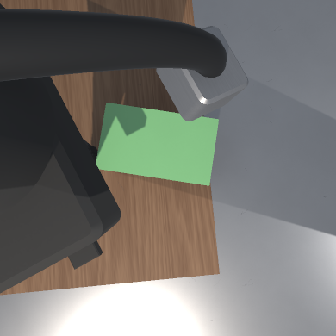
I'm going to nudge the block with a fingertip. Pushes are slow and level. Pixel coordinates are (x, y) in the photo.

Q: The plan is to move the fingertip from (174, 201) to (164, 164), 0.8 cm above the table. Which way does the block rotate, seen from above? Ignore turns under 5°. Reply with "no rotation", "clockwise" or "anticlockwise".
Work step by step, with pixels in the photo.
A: In the photo, it goes mostly up.
The center of mass is at (159, 147).
The push's line passes through the center of mass.
Pushing up, through the center of mass, slides it with almost no turn.
Answer: no rotation
